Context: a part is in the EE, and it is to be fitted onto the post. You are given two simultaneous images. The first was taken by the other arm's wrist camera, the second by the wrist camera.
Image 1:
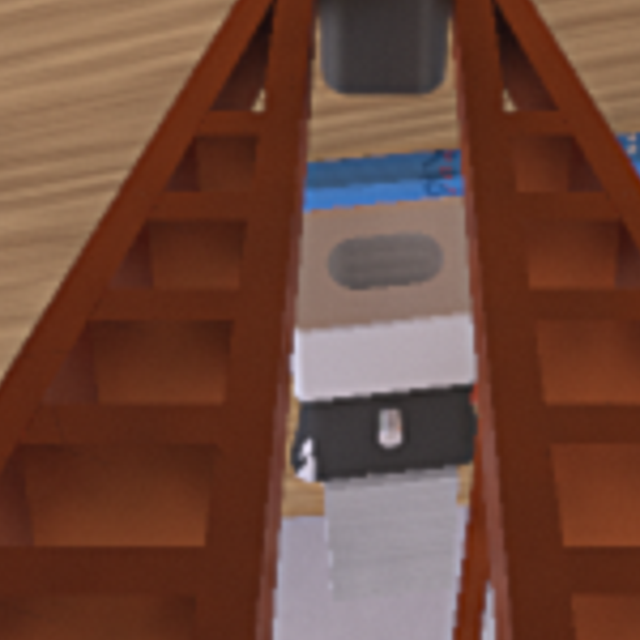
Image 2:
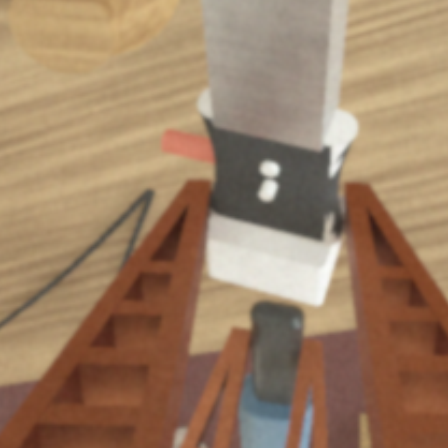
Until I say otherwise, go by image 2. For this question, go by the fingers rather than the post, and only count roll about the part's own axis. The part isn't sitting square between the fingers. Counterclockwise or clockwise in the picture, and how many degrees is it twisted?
Clockwise, 16°
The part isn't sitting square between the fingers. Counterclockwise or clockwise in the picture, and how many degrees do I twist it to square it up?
Counterclockwise, 16°
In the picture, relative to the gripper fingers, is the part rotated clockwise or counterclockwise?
It's rotated clockwise.
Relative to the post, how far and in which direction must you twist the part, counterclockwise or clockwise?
Twist it 7° counterclockwise.
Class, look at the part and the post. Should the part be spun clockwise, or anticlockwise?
anticlockwise
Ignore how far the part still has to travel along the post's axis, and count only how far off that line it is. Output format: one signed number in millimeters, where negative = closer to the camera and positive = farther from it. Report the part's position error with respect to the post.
-2.3
